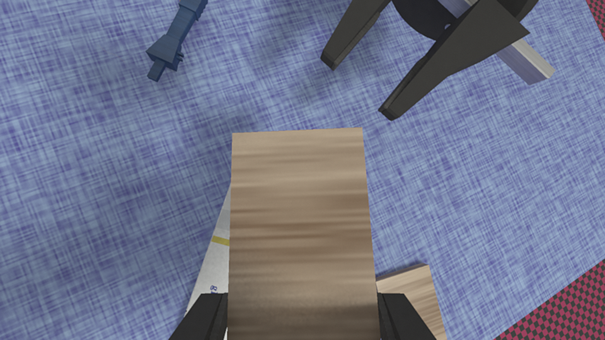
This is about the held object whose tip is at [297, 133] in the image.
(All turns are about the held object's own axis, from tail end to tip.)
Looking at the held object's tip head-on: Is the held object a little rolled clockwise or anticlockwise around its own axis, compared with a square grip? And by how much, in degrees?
clockwise, 2.3°
